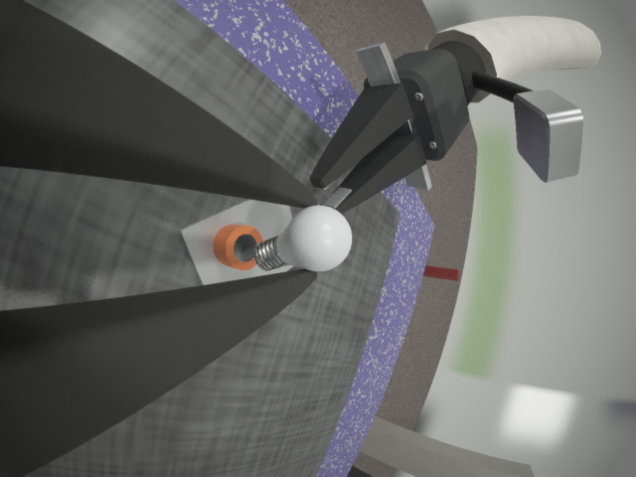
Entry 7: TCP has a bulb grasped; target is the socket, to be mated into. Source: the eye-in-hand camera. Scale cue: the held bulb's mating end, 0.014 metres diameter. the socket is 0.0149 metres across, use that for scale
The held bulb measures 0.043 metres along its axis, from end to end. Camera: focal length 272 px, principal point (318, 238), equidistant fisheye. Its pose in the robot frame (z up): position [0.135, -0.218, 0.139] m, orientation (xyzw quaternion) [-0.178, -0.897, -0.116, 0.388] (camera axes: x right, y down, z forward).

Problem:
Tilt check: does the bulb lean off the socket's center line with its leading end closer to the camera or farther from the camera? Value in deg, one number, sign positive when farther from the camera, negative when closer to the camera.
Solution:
-9
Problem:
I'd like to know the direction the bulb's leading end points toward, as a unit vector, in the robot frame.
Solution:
[0.34, 0.23, -0.91]
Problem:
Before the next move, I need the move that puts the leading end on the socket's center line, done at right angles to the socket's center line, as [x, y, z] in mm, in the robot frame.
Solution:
[-3.3, -0.8, 0.0]
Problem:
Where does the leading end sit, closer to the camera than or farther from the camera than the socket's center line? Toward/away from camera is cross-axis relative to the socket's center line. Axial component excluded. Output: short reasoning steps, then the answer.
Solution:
Leading end at (263, 256), socket at (245, 248)
Gap along the axis ≈ 19.5 mm
Pushed straight in, it lands at (241, 252)
Its miss has a component of 3.6 px closer to the camera
Scale that way ≈ 1.62 px/mm
Offset = 3.6 / 1.62 = 2.2 mm
Answer: Closer
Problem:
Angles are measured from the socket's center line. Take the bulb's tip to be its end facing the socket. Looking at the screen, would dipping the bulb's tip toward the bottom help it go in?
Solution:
No
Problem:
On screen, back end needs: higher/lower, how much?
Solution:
Lower, 22°
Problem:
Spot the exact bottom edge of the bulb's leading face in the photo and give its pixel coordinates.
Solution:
(264, 271)
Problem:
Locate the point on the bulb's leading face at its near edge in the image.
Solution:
(252, 254)
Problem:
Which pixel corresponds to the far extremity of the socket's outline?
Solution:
(257, 250)
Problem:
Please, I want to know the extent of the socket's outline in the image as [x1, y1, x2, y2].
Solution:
[233, 233, 257, 262]
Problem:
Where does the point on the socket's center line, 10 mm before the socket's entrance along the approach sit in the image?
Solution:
(256, 250)
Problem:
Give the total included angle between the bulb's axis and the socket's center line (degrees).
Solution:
24
